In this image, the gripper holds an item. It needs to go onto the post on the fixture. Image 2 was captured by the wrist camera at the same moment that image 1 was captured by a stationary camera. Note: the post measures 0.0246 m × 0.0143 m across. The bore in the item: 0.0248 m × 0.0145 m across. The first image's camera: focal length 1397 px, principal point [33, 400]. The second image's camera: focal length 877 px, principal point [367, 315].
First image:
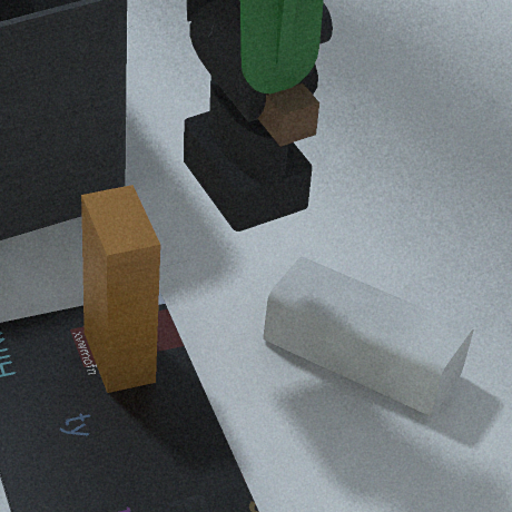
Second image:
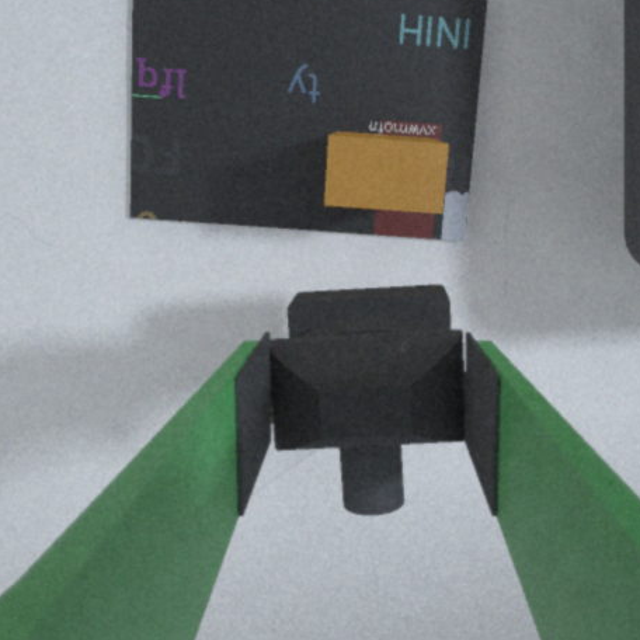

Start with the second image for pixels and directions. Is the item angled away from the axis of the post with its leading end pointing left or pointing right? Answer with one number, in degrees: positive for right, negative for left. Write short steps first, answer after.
Leading end at [372, 337]
50 mm back along its center line: [366, 405]
If it were straight, that would be at [373, 416]
The difference has a component of 7.1 px left
At about 6.5 px/mm, that's 7.1 / 6.5 = 1.1 mm
Its tail end leans asin(1.1 / 50) = 1° that way, so its leading end points right
Answer: 1

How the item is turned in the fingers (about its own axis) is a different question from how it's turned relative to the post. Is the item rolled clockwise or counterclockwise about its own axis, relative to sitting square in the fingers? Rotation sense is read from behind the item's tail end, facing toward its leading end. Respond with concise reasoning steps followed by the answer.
Across its leading end, its midline runs from [297, 341] to [447, 333]
Square in the fingers, that would run from [297, 337] to [447, 338]
So it's rolled about 3° counterclockwise
Answer: counterclockwise

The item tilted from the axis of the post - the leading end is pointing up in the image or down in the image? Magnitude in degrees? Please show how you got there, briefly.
Leading end at [372, 337]
50 mm back along its center line: [366, 405]
If it were straight, that would be at [373, 416]
The difference has a component of 11.7 px up in the image
At about 6.18 px/mm, that's 11.7 / 6.18 = 1.9 mm
Its tail end leans asin(1.9 / 50) = 2° that way, so its leading end points down in the image
Answer: 2° down

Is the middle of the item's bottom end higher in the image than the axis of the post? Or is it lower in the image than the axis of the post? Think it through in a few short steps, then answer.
Leading end at [372, 337], post at [386, 174]
Gap along the axis ≈ 4.2 mm
Pushed straight on, it lands at [372, 332]
Its miss has a component of 157.9 px down in the image
Scale that way ≈ 4.71 px/mm
Offset = 157.9 / 4.71 = 33.5 mm
Answer: lower

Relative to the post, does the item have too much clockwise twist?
No.

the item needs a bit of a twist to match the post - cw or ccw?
cw

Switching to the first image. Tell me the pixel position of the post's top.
[120, 219]

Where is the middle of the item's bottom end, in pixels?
[244, 183]

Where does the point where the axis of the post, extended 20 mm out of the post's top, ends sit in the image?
[120, 158]

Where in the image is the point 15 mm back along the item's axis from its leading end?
[247, 138]

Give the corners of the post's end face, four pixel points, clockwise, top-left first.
[81, 194], [132, 184], [160, 244], [107, 255]

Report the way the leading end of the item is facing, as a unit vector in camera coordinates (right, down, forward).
[0.07, 0.63, 0.77]

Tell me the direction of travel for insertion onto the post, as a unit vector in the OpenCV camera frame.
[0.04, 0.66, 0.75]

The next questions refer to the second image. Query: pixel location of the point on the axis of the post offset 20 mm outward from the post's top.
[388, 181]

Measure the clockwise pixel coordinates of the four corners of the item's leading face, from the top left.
[293, 291], [445, 283], [450, 382], [301, 390]

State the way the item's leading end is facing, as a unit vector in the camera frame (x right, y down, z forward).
[0.02, -0.18, 0.98]

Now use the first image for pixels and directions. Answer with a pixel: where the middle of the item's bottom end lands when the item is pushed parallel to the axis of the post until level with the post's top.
[243, 195]

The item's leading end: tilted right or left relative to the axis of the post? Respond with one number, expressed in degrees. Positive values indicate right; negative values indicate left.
1

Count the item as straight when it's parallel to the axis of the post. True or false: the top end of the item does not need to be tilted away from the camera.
False
